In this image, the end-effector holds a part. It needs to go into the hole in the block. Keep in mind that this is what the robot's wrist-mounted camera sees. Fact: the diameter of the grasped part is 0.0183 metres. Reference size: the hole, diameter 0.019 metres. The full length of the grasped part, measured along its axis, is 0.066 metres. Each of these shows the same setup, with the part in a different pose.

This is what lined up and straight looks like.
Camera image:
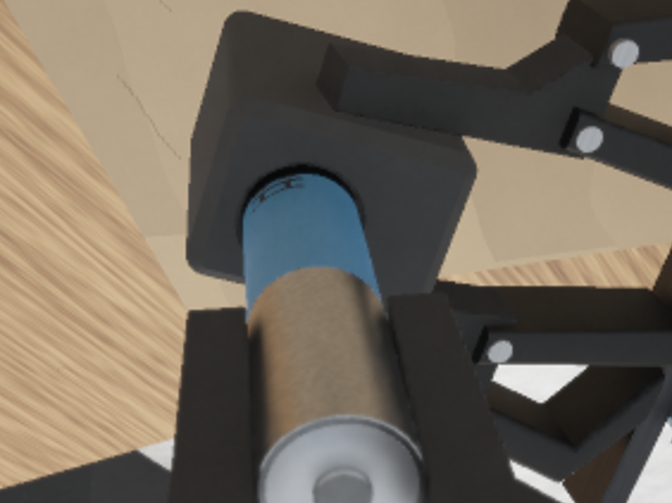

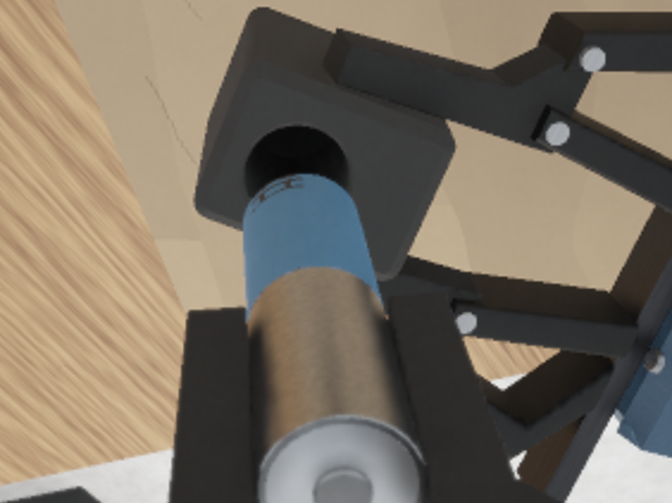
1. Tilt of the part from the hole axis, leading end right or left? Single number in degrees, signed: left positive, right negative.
2

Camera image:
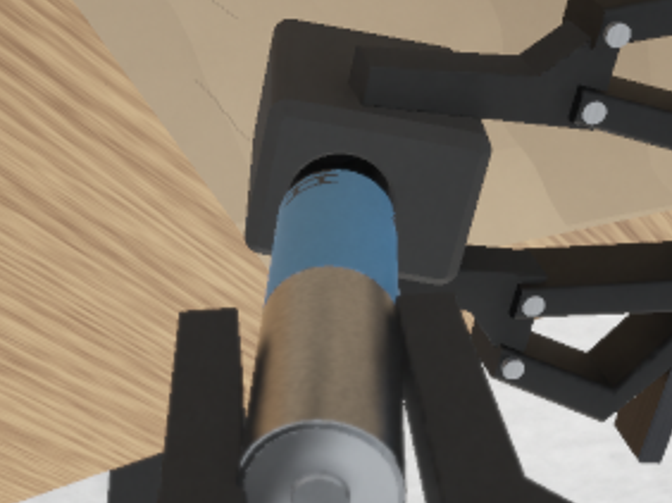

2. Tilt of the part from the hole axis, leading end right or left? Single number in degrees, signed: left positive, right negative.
-3

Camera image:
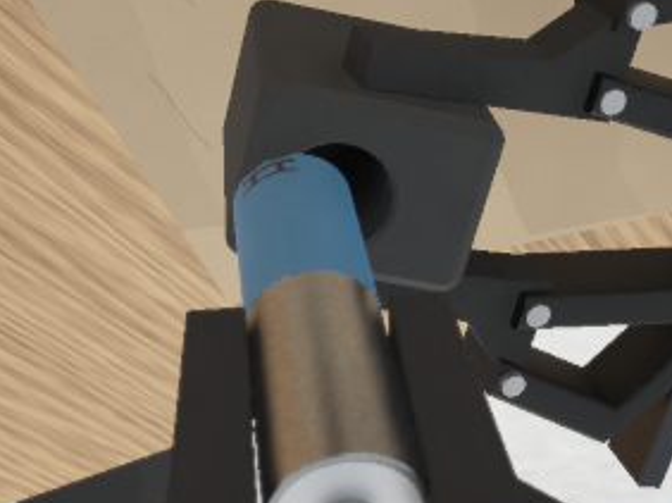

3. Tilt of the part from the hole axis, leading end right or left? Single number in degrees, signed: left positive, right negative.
1
